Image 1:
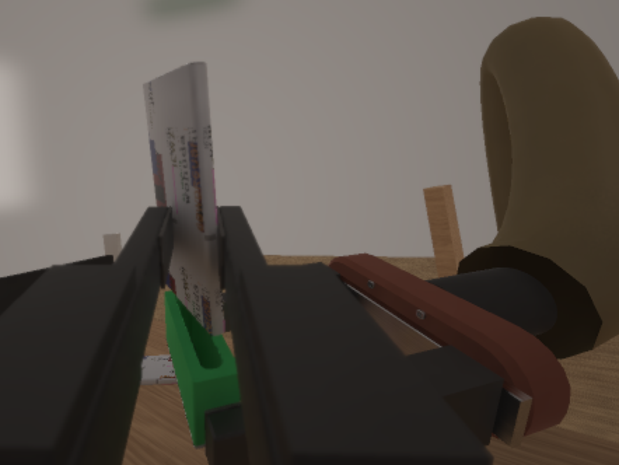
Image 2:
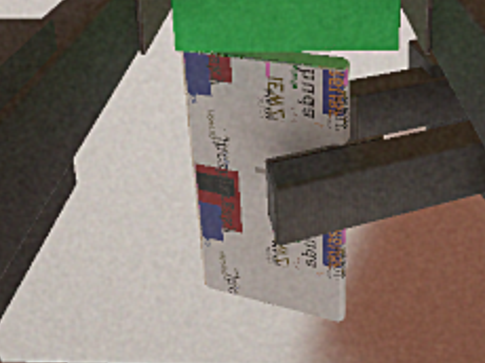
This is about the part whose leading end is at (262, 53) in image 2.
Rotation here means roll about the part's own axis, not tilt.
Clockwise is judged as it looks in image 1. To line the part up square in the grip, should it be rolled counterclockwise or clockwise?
clockwise
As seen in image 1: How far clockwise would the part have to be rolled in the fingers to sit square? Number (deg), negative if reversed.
28
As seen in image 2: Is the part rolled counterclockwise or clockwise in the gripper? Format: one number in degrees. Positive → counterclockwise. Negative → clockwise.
-28
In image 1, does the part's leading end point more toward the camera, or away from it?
away
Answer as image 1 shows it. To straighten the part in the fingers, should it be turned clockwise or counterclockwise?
clockwise
